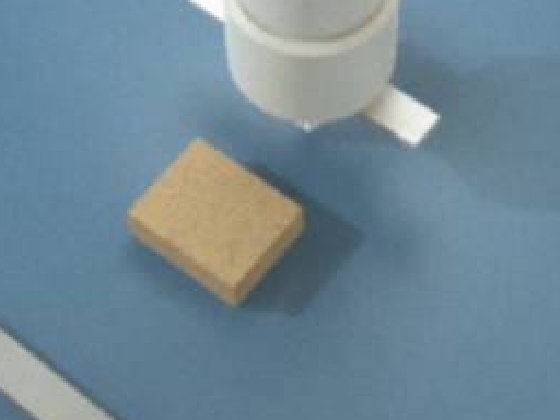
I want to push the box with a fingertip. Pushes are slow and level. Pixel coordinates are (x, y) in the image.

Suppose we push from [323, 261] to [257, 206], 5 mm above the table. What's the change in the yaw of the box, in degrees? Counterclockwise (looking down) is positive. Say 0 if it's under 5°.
22
